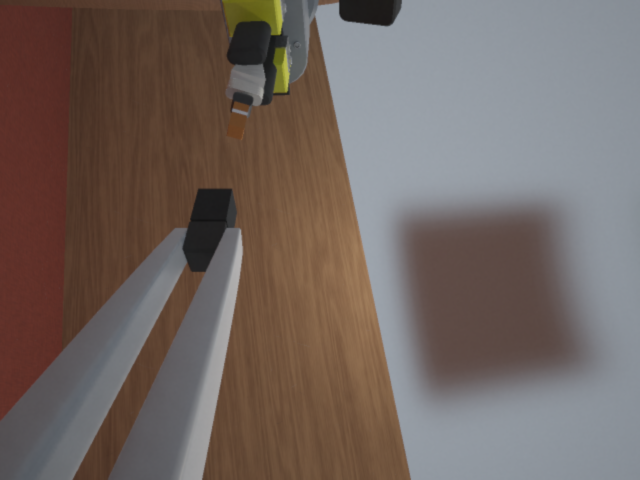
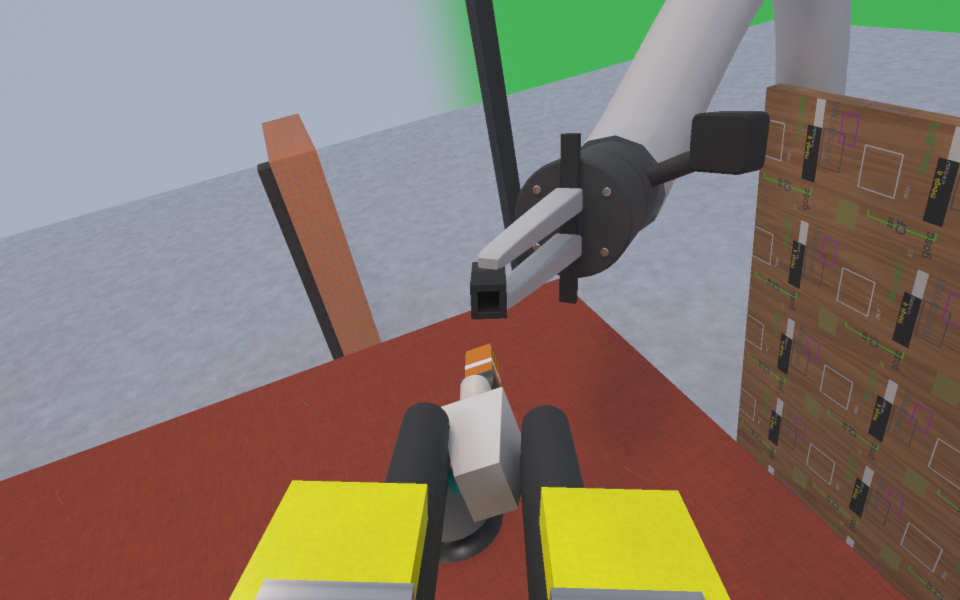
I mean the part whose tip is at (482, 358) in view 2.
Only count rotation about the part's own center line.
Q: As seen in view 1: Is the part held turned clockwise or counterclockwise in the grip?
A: Clockwise

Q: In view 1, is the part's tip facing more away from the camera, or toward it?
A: Toward

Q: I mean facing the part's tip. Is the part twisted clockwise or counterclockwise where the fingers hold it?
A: Clockwise

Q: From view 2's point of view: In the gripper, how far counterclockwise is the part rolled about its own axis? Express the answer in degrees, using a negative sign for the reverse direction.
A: 21
